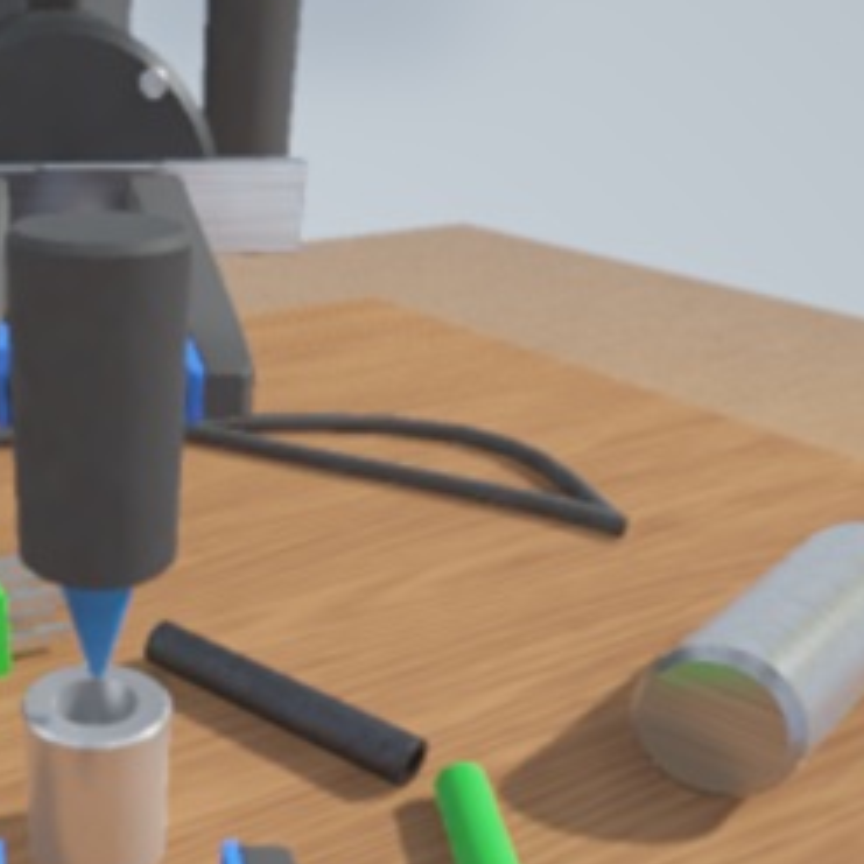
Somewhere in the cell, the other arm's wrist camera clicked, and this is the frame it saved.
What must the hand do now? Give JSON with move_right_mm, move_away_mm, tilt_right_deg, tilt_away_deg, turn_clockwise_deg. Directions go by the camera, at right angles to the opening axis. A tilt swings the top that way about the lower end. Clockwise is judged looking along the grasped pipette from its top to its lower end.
{"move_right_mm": -0.2, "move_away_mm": 2.8, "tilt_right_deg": -1, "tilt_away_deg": 0, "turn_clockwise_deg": 0}
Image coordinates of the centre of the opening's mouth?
(95, 701)
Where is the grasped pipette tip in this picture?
(97, 673)
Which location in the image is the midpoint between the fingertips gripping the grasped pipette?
(99, 400)
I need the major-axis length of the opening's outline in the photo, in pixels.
86 px
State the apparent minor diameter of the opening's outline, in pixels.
47 px
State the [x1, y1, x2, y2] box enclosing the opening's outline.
[52, 678, 138, 726]
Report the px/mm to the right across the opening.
7.1
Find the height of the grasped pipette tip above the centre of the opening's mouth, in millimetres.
6.4 mm
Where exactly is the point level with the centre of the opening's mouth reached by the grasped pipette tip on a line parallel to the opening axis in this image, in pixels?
(97, 712)
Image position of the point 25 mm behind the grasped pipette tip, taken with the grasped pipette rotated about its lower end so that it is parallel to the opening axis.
(95, 496)
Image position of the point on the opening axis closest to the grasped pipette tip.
(95, 662)
